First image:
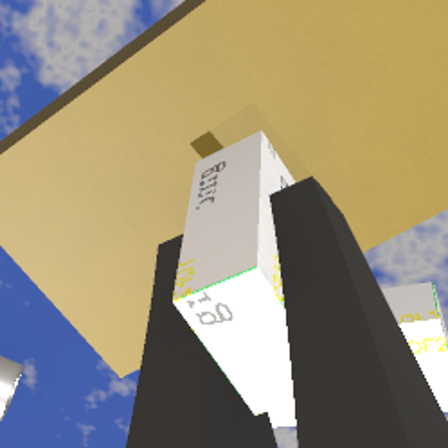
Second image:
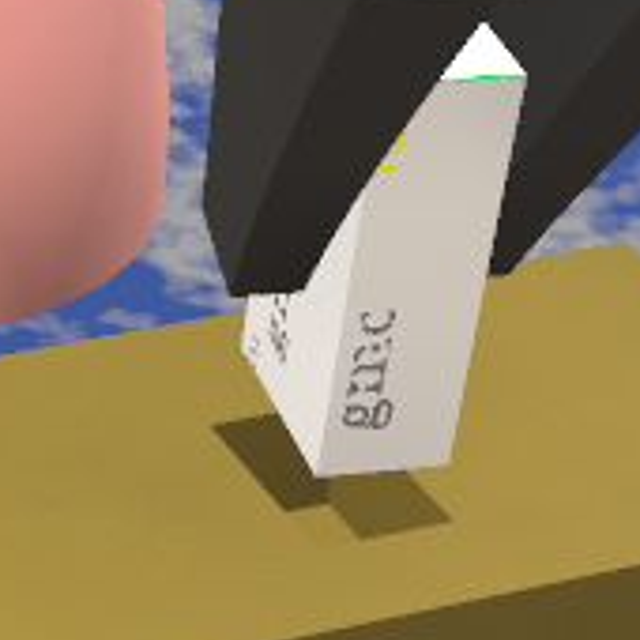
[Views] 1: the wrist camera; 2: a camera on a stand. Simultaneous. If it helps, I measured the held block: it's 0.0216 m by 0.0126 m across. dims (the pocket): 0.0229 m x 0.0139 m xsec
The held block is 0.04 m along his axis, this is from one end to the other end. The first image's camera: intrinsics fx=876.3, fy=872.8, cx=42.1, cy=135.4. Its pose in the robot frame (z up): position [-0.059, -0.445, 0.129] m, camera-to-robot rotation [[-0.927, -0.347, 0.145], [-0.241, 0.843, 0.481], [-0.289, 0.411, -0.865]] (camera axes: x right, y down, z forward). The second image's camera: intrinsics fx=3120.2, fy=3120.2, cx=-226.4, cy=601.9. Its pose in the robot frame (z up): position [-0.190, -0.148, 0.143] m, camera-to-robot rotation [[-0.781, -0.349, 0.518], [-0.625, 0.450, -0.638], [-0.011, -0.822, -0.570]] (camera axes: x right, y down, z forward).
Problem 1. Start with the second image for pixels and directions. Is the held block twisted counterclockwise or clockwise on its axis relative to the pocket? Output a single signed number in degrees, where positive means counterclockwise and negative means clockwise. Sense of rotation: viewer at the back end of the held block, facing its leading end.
-7
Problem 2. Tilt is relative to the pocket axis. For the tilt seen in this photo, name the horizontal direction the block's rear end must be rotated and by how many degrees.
Left, 3°
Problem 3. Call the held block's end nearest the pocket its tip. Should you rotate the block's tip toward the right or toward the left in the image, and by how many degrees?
Toward the right, 3°
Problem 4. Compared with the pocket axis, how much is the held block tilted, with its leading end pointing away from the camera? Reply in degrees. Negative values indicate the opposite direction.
2
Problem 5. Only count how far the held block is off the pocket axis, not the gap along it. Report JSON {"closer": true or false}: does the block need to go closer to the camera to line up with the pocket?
{"closer": false}
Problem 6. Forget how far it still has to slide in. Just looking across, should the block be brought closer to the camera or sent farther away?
farther away
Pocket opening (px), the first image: (260, 171)
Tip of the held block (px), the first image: (260, 194)
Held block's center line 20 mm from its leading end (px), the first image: (258, 260)
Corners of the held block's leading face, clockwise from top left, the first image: (195, 161), (261, 129), (325, 228), (259, 255)
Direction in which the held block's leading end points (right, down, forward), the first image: [0.23, -0.44, 0.87]
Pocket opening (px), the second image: (328, 472)
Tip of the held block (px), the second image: (342, 405)
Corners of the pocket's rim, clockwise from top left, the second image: (209, 425), (339, 400), (453, 521), (317, 549)
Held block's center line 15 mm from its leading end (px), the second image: (366, 267)
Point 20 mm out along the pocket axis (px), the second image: (348, 285)
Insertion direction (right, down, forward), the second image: [0.01, 0.82, 0.57]
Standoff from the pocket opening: 7.8 mm
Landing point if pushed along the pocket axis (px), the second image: (334, 477)
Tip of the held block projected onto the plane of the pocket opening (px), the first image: (263, 174)
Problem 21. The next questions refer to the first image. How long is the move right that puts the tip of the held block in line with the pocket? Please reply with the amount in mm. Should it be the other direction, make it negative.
-0.8
